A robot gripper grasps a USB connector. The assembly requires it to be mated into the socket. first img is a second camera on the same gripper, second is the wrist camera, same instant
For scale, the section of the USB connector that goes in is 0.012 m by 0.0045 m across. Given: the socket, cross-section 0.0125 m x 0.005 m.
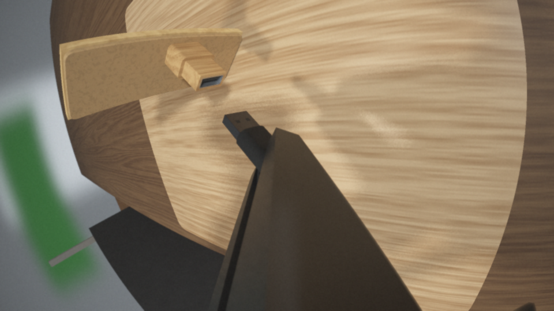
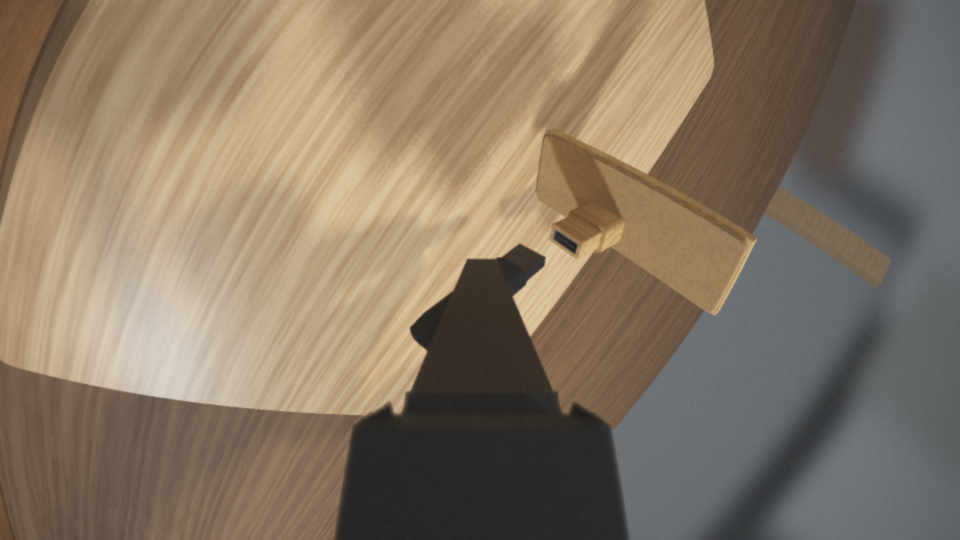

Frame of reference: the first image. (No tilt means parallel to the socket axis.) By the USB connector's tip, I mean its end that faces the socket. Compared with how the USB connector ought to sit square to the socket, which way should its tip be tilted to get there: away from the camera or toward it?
Toward it
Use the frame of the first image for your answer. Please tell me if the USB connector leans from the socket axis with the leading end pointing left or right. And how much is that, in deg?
3° right
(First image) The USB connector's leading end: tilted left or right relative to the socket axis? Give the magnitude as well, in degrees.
3° right
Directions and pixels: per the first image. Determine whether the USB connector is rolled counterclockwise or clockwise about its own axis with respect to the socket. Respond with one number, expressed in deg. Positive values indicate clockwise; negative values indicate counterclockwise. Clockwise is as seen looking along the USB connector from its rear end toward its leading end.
-1
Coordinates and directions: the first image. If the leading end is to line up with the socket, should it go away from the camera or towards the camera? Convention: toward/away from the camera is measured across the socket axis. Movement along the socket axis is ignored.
Towards
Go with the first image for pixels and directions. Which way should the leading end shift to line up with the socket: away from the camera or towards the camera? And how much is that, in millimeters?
1.3 mm towards
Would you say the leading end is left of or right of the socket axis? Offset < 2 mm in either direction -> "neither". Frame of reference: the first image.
Left
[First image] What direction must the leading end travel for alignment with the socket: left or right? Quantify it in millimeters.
3.7 mm right
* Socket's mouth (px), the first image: [211, 81]
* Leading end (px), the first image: [234, 116]
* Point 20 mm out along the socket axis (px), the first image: [238, 108]
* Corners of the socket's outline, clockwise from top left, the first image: [202, 79], [222, 75], [219, 83], [199, 87]
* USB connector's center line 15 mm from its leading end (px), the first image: [254, 139]
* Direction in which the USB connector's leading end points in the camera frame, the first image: [-0.62, -0.69, 0.37]
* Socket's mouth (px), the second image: [564, 241]
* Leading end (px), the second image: [532, 254]
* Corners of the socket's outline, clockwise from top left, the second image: [554, 228], [577, 244], [575, 254], [552, 238]
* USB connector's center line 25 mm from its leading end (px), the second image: [487, 290]
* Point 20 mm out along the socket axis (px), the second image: [529, 259]
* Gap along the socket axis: 20.8 mm
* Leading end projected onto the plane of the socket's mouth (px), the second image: [569, 235]
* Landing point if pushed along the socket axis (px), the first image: [206, 88]
